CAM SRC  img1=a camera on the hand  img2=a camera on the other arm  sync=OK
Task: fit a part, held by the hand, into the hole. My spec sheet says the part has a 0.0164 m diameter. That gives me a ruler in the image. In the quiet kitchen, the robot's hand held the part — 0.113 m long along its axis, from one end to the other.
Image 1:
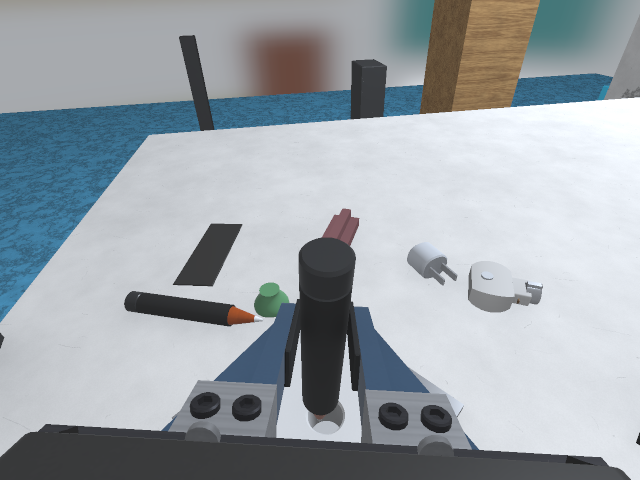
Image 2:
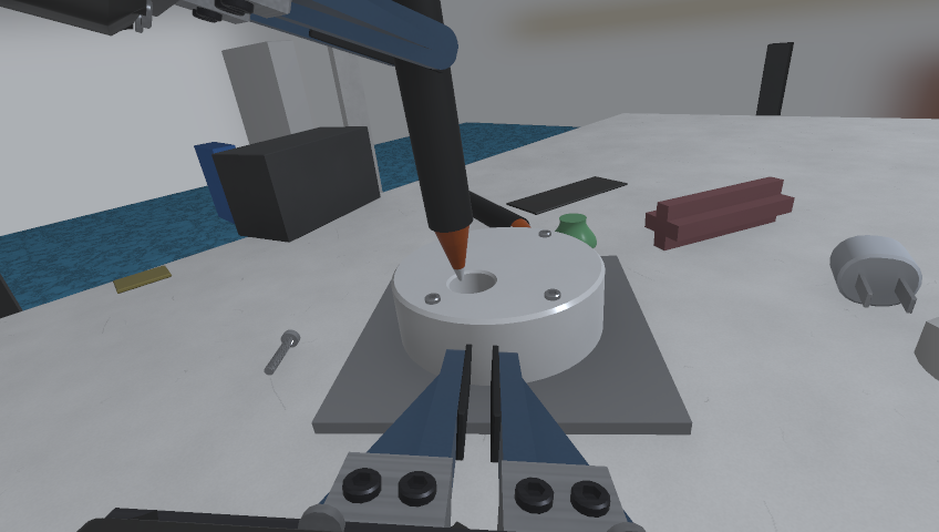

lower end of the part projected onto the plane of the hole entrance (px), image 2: x=461, y=281

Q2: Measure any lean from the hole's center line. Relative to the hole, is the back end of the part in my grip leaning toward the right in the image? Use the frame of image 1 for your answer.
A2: Yes

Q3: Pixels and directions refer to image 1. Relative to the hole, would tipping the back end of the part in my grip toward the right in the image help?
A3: No

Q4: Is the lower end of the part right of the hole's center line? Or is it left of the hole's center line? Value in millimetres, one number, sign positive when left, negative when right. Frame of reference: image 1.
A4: 3.1

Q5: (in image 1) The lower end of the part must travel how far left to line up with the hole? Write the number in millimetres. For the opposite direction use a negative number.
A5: -3.1
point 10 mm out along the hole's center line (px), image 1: x=324, y=403
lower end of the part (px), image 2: x=461, y=279
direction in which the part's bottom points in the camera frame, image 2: [0.13, 0.85, 0.51]

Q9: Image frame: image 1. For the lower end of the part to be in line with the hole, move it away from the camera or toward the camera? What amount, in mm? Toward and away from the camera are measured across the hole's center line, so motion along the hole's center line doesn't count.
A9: away, 2.7 mm

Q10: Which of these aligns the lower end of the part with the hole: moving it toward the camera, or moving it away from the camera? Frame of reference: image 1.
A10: away
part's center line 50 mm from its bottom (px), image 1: x=321, y=367
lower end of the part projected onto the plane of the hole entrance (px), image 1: x=319, y=420

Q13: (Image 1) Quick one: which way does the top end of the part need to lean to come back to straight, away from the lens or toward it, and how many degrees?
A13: Away from the lens, 5.6°

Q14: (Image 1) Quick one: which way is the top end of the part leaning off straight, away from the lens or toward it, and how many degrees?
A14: Toward the lens, 5.6°
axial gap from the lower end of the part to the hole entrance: 0.7 mm
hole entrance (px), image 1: x=325, y=414
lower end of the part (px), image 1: x=319, y=419
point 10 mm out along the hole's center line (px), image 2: x=469, y=257
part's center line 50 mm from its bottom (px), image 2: x=438, y=154
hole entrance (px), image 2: x=471, y=281

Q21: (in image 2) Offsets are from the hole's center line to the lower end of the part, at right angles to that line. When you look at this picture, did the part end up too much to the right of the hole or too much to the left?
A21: left

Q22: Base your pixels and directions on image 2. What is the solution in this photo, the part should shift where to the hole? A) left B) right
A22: B
